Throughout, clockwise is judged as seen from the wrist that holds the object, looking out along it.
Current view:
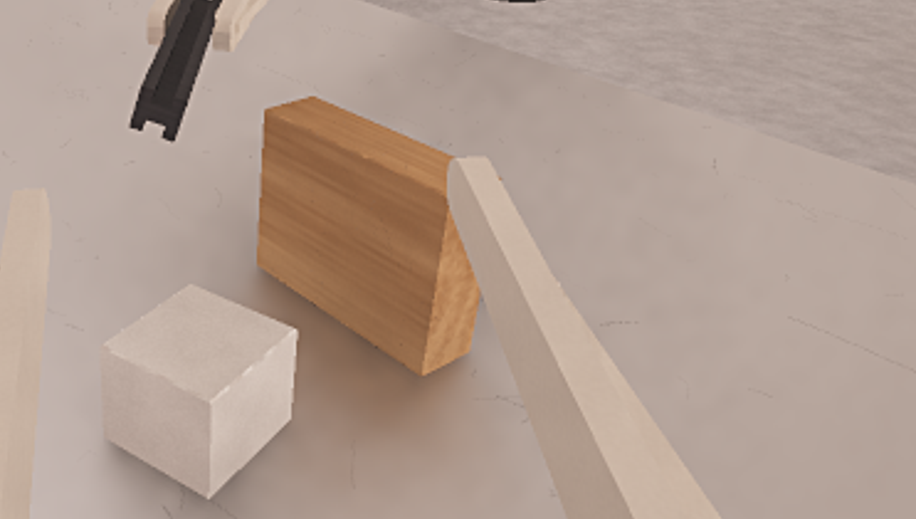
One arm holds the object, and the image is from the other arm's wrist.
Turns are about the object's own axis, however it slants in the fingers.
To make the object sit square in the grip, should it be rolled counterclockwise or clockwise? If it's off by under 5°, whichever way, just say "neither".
clockwise
